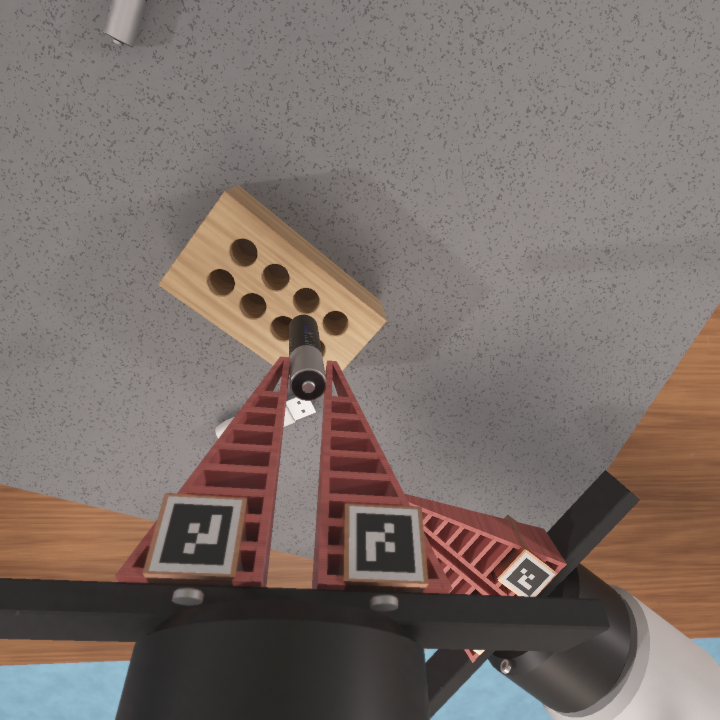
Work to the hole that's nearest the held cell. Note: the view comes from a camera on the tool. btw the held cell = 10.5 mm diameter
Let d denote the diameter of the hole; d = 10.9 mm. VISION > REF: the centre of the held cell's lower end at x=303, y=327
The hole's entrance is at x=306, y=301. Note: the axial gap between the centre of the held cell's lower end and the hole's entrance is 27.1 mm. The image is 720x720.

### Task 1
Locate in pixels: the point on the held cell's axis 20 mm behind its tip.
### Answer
x=305, y=350

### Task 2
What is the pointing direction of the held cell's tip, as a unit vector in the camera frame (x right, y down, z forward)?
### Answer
[-0.14, -0.43, 0.89]

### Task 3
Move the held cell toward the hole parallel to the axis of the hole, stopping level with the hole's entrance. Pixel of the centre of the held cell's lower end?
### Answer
x=306, y=305

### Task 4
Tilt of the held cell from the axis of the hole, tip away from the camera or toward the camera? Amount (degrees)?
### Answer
2 deg toward

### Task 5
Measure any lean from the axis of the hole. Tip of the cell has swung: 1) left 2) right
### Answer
1

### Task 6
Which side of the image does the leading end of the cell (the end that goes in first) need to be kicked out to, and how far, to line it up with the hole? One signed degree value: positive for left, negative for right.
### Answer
-5°

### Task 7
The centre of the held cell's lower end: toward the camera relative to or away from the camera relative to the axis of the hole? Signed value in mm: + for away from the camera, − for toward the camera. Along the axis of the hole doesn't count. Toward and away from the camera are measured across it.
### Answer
+1.9

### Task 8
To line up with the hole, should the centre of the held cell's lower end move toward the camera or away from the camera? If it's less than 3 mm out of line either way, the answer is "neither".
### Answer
neither
